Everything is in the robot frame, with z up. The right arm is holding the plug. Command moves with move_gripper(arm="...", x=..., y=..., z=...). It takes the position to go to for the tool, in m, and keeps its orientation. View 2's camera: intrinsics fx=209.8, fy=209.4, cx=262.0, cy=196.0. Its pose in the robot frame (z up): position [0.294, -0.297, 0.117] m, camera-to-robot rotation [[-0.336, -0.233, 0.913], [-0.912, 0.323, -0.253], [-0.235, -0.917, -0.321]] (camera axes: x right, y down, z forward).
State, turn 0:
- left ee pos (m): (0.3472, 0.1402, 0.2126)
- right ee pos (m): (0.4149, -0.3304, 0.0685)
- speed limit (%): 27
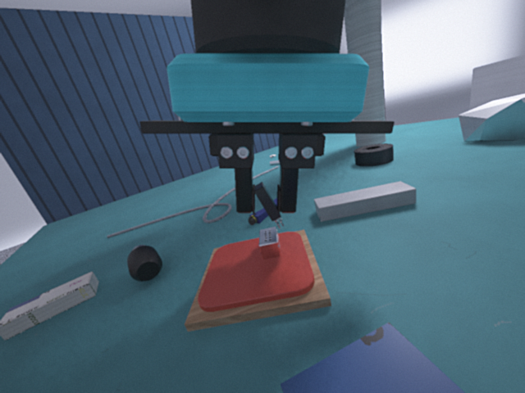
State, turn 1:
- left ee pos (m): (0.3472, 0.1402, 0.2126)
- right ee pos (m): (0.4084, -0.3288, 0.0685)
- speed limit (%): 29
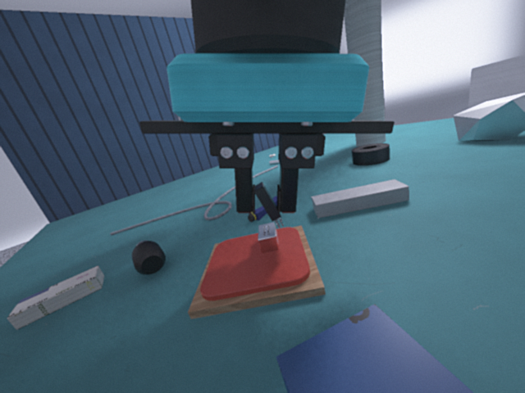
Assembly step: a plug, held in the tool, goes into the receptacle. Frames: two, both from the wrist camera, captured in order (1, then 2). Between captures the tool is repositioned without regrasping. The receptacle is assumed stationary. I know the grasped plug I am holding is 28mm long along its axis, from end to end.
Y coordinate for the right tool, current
-0.3288
